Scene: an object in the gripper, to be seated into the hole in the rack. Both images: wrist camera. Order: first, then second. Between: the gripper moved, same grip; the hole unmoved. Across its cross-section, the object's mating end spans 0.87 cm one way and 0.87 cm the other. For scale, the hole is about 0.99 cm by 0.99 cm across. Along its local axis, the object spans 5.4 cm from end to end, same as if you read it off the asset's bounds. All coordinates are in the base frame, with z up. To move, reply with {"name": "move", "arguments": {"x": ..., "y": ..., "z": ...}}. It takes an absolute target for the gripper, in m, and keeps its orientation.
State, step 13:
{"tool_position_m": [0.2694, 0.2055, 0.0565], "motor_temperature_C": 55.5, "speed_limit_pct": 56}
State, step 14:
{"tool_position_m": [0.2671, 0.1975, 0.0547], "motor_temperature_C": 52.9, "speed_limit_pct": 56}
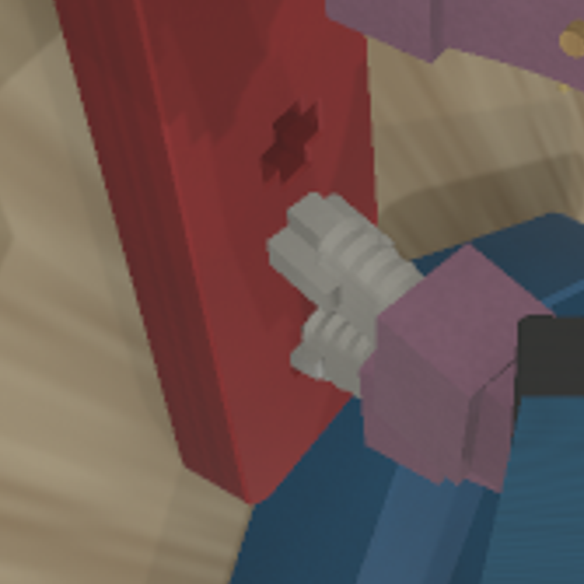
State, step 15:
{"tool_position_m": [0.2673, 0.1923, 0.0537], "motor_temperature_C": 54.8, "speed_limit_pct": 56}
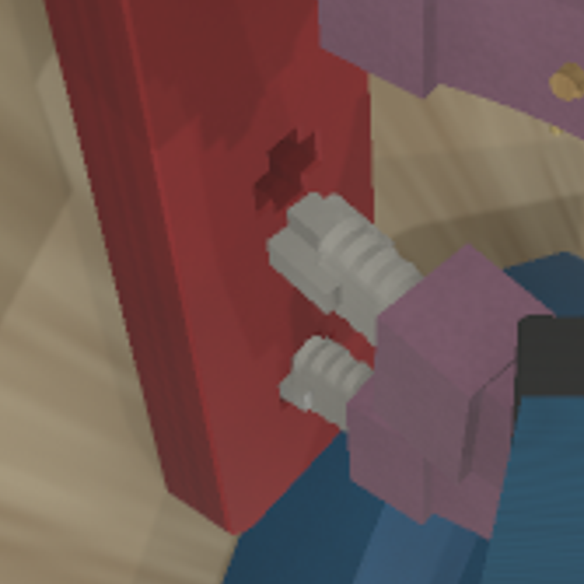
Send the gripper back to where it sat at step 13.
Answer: {"name": "move", "arguments": {"x": 0.2694, "y": 0.2055, "z": 0.0565}}

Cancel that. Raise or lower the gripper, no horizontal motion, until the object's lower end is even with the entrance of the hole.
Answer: {"name": "move", "arguments": {"x": 0.2673, "y": 0.1923, "z": 0.0430}}

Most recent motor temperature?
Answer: 54.8 C
